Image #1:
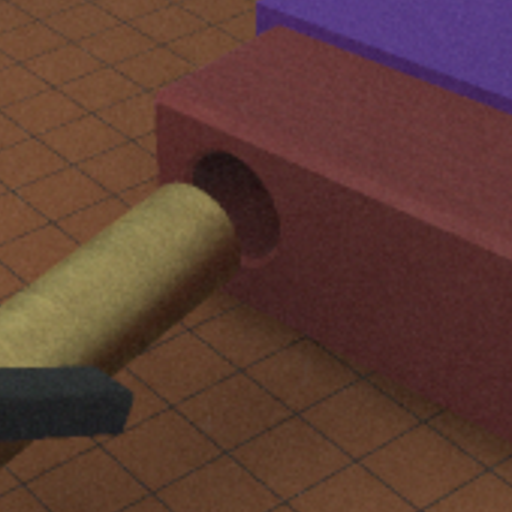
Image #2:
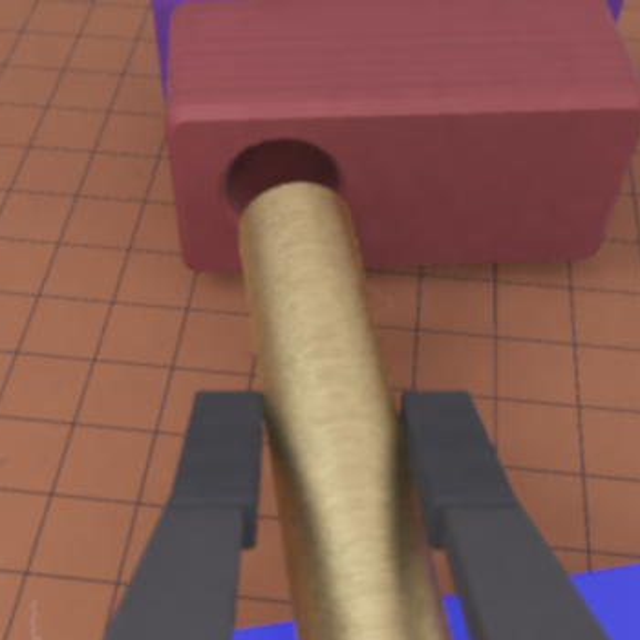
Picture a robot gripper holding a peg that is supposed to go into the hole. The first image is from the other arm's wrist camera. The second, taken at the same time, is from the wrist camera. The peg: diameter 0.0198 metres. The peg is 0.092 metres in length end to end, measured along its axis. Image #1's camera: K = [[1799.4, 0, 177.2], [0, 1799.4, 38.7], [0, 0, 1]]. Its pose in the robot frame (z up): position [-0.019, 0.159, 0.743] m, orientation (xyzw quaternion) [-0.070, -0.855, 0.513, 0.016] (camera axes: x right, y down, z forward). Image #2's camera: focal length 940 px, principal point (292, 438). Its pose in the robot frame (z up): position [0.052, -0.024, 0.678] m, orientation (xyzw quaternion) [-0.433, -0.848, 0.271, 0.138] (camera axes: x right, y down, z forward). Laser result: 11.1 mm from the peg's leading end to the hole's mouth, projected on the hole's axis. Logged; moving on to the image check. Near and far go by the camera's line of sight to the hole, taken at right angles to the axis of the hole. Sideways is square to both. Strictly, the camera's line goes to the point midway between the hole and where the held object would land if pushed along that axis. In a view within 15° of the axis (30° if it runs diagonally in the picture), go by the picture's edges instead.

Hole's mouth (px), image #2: (282, 191)
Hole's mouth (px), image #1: (230, 208)
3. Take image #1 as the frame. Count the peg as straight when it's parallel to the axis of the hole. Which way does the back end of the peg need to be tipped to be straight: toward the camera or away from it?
The back end needs to be tipped away from the camera.
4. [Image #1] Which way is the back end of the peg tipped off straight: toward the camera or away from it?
The back end is tipped toward the camera.
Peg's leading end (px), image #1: (195, 233)
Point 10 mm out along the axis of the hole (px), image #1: (192, 233)
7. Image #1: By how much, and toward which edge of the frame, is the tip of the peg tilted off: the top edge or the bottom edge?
4° toward the top edge
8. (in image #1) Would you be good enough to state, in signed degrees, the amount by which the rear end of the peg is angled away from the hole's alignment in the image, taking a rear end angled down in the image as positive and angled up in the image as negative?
+4°
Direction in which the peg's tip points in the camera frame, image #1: [0.62, -0.41, 0.67]
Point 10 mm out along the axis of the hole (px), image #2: (284, 229)
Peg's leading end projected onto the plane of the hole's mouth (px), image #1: (238, 206)
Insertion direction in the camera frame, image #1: [0.69, -0.37, 0.62]
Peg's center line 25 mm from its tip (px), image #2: (315, 337)
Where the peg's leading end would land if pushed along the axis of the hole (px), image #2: (291, 186)
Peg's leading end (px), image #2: (294, 228)
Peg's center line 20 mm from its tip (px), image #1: (119, 292)
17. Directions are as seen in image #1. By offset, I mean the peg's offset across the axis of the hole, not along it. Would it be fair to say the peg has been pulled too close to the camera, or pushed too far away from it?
pulled
